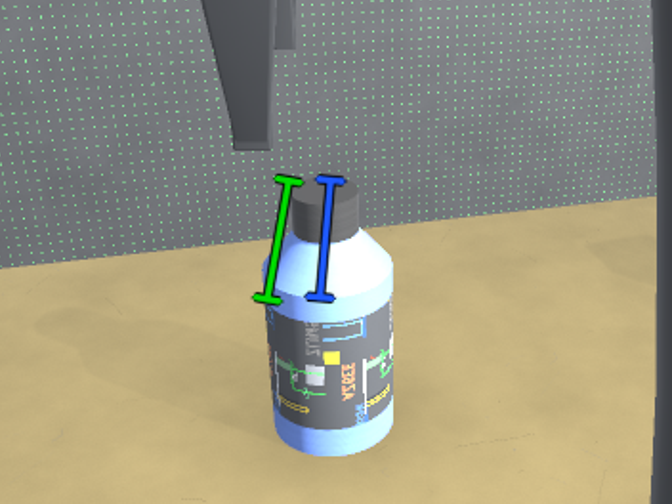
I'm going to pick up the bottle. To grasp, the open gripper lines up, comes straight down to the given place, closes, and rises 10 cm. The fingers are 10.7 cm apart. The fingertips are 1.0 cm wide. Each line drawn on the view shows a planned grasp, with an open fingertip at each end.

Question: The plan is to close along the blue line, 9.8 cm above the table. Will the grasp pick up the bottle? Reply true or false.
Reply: true
